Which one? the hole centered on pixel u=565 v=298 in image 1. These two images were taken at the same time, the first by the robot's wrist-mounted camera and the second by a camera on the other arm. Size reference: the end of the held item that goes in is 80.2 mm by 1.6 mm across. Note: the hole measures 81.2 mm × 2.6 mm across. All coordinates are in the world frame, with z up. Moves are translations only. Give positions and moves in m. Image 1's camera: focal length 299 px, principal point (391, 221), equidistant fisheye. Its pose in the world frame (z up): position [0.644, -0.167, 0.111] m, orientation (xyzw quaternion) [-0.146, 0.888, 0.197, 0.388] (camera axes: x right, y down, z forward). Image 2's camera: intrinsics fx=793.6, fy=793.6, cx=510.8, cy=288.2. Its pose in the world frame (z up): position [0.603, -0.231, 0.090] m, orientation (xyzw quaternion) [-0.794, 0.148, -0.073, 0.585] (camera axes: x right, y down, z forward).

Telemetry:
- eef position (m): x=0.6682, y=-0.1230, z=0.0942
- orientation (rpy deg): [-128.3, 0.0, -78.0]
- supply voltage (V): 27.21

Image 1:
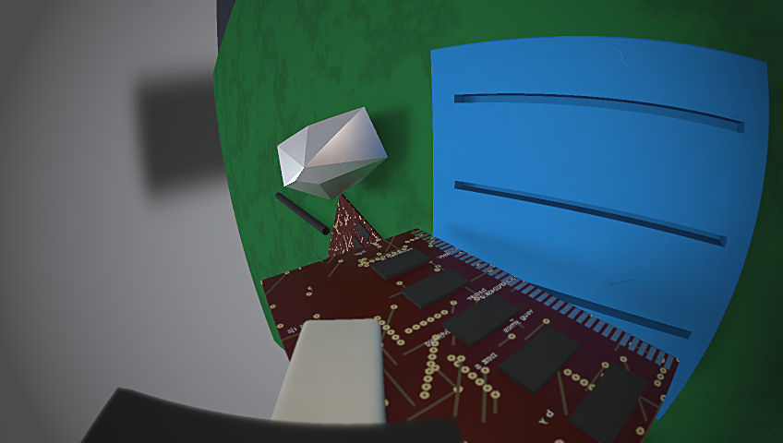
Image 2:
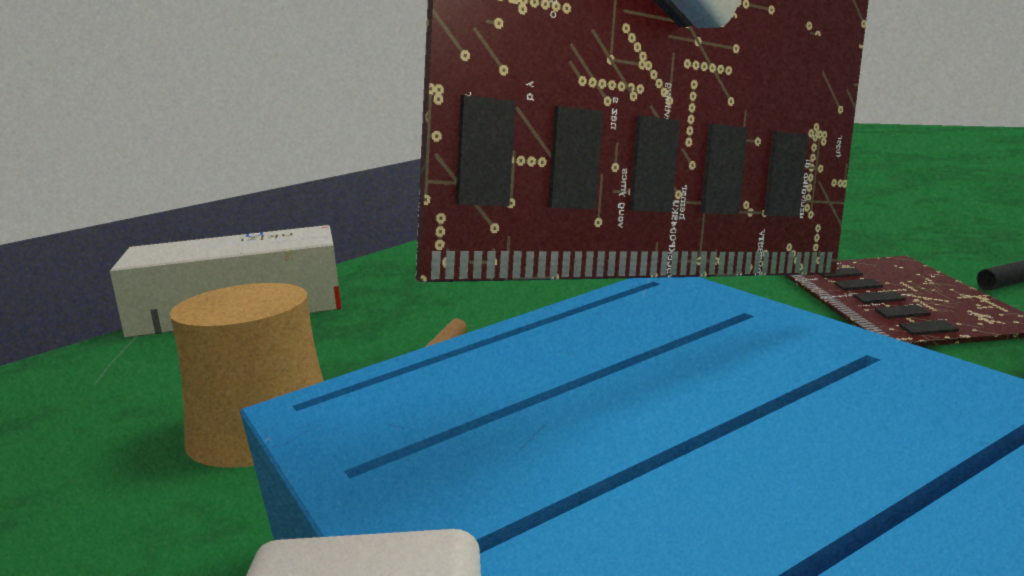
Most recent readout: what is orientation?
[-128.3, 0.0, -78.0]
